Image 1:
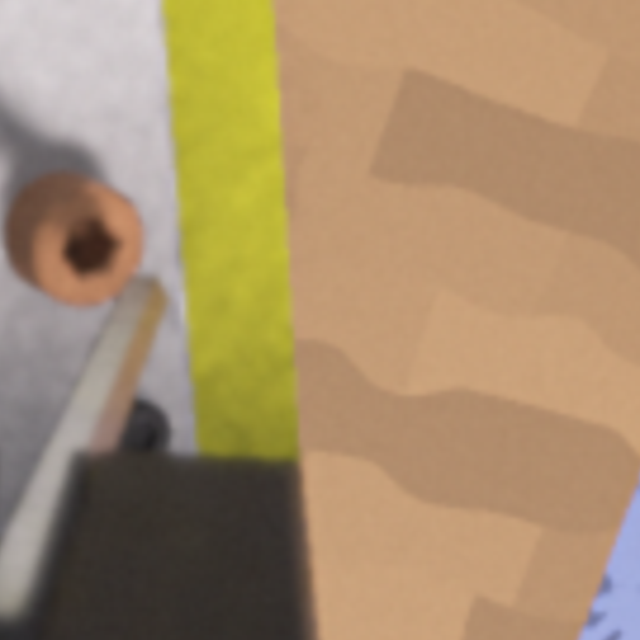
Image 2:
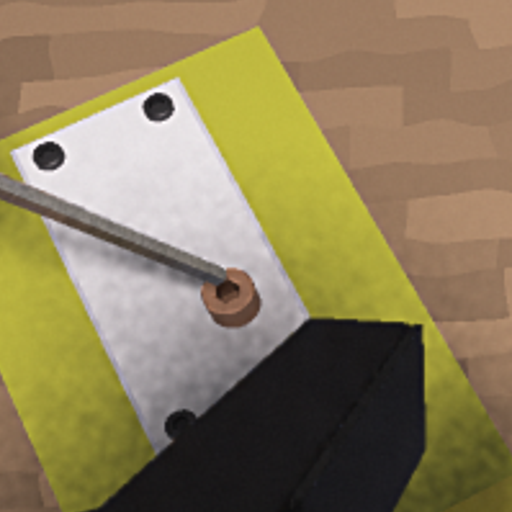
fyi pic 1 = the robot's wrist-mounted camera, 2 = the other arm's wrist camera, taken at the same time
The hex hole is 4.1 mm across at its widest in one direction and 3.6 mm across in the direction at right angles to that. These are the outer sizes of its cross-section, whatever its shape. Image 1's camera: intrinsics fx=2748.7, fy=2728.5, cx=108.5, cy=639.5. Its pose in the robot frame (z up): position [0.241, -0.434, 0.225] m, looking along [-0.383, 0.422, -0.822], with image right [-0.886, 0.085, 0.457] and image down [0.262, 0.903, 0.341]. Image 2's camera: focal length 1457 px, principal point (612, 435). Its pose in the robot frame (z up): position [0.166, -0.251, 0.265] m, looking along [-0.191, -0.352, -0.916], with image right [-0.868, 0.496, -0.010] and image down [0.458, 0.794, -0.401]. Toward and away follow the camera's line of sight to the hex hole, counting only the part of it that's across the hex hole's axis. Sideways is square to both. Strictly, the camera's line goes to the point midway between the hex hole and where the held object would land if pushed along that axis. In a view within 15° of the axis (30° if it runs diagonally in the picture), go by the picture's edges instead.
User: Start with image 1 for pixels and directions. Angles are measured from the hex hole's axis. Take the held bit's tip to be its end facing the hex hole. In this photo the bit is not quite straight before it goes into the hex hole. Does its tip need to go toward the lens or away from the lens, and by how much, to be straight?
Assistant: Toward the lens, 31°
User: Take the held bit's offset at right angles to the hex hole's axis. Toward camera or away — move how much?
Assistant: 1.0 mm toward the camera.
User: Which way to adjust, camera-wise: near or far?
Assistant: Near.
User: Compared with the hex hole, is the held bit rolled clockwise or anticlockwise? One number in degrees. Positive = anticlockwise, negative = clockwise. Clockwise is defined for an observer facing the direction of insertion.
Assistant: -9
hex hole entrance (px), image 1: (92, 248)
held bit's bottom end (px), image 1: (143, 297)
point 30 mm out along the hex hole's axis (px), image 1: (326, 362)
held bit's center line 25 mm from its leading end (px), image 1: (111, 373)
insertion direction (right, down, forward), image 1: [-0.46, -0.34, 0.82]
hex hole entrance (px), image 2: (226, 289)
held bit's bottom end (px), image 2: (220, 275)
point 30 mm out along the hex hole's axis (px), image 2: (172, 183)
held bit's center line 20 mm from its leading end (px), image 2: (114, 232)
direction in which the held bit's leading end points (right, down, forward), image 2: [0.53, 0.22, 0.82]
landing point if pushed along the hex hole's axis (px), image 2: (231, 297)
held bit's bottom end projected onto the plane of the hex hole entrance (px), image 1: (95, 272)
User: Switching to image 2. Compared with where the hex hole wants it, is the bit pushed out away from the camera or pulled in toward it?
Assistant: Pulled in
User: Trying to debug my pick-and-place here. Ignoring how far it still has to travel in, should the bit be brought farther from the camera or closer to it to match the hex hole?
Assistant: Farther
